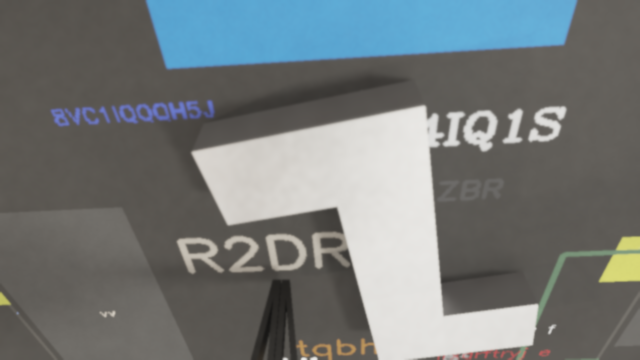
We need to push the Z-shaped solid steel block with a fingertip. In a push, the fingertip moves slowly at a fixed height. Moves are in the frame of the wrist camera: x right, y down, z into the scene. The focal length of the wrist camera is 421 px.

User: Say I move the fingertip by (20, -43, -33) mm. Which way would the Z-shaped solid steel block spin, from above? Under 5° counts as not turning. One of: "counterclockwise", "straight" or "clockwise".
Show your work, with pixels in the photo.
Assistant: The push goes from (281, 286) to (359, 134).
In the photo, it goes mostly up.
The center of mass is at (393, 251).
The push's line passes left of the center of mass.
Pushing up, left of the center of mass, turns it clockwise.
Answer: clockwise

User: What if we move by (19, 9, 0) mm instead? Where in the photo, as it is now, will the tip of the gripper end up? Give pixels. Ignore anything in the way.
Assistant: (344, 316)
